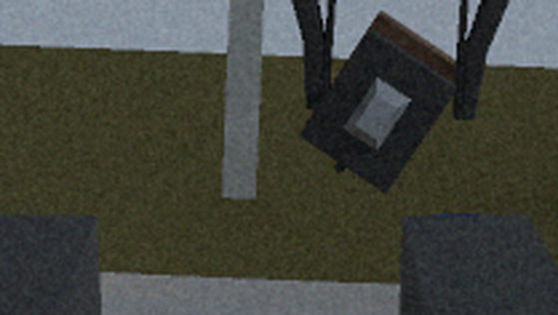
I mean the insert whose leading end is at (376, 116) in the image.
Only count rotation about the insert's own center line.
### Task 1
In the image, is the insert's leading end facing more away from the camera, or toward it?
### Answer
Toward
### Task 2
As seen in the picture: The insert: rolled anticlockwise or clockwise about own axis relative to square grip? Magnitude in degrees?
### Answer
Clockwise, 30 degrees
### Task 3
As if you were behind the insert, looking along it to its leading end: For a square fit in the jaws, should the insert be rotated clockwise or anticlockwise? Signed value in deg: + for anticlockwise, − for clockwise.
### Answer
-30
